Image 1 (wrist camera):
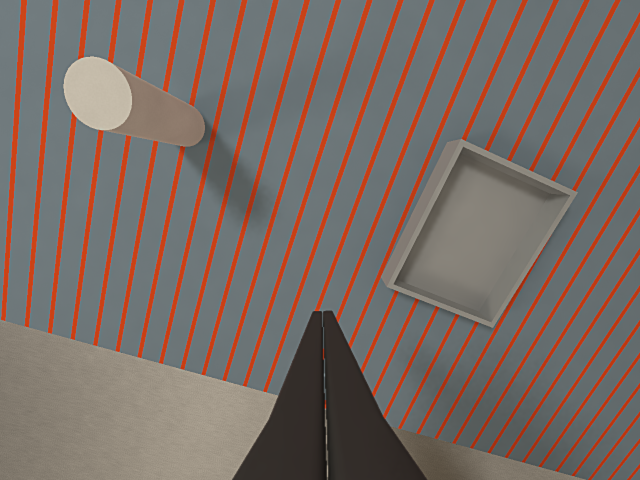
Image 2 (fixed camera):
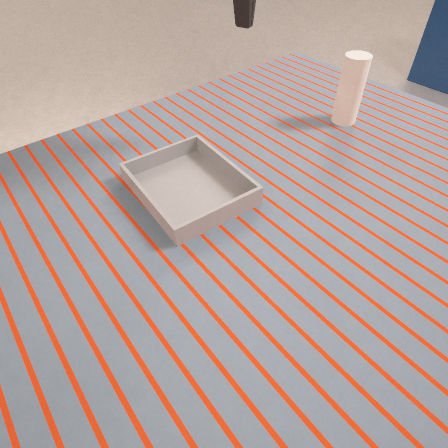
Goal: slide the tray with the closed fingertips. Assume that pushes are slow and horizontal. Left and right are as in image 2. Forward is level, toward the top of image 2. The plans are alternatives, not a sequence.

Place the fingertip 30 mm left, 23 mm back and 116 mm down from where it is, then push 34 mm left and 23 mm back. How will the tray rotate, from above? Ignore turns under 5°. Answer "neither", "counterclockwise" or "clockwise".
counterclockwise

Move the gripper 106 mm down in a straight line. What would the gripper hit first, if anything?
Nothing

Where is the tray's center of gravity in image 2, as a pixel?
(189, 186)

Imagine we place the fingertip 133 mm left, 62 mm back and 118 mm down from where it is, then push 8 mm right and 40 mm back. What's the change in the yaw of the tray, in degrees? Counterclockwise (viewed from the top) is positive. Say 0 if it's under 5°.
17

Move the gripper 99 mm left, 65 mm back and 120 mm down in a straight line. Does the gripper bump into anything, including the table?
Yes.

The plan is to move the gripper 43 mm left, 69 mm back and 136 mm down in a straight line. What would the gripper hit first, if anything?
The tray

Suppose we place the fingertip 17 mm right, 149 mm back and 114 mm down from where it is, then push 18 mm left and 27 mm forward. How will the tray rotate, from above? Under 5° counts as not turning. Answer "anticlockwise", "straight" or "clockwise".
anticlockwise

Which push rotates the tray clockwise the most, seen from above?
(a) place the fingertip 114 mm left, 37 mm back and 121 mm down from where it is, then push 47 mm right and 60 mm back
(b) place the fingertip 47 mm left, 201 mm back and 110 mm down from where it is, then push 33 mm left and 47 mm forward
(b)
